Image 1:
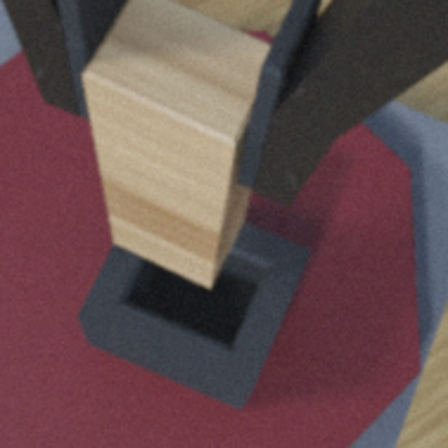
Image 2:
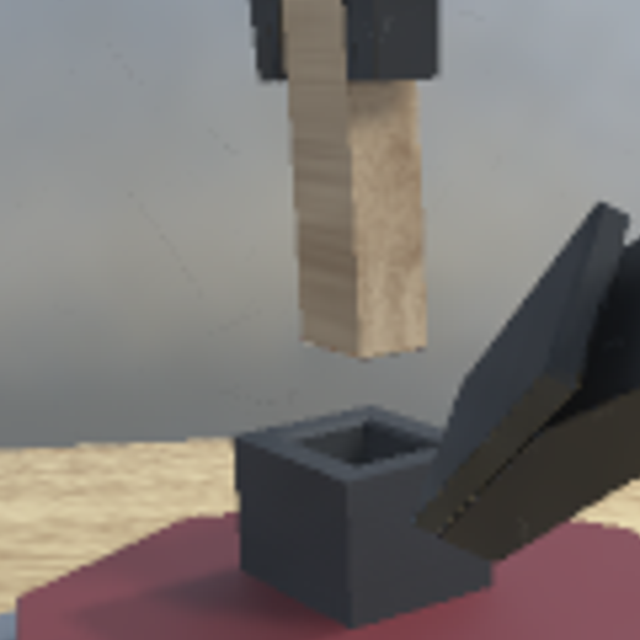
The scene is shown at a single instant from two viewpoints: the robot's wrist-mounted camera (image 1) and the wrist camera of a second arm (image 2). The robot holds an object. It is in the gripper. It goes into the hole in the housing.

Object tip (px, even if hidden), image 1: (179, 233)
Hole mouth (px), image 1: (197, 282)
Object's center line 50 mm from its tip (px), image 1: (183, 111)
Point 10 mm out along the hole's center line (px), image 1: (199, 269)
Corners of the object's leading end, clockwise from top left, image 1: (150, 183), (238, 225), (208, 285), (118, 242)
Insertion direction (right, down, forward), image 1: [-0.11, 0.29, 0.95]
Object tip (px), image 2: (363, 345)
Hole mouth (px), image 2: (360, 440)
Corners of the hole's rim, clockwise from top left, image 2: (284, 436), (363, 418), (438, 444), (356, 464)
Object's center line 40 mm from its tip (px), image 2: (353, 121)
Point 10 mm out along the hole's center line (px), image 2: (358, 388)
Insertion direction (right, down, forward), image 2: [0.08, 0.94, 0.33]
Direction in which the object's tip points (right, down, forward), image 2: [0.07, 0.94, 0.34]
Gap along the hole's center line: 19.2 mm
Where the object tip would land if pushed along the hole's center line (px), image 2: (367, 448)
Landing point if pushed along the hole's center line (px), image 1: (177, 263)
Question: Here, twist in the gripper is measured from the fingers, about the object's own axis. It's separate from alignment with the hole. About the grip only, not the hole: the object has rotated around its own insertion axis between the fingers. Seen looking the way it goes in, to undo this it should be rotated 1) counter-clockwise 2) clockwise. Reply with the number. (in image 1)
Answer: 1
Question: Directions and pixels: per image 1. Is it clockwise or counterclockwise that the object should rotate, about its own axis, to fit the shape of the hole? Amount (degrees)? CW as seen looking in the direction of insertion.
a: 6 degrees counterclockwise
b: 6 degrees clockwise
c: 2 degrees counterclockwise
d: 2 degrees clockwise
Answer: c
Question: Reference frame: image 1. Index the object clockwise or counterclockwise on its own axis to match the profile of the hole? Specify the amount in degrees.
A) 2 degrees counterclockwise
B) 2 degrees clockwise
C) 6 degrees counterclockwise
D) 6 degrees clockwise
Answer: A
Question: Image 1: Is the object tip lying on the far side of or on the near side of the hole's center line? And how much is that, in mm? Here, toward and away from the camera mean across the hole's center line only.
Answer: Far side, 3.8 mm
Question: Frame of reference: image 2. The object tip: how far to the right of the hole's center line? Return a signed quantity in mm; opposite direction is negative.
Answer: 1.3
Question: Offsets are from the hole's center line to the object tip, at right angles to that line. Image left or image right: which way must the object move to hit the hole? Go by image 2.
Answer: Image left
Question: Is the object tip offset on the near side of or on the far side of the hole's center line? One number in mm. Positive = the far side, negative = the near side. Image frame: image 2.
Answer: -5.6
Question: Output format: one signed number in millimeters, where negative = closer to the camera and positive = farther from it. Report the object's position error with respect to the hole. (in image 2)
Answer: -5.6
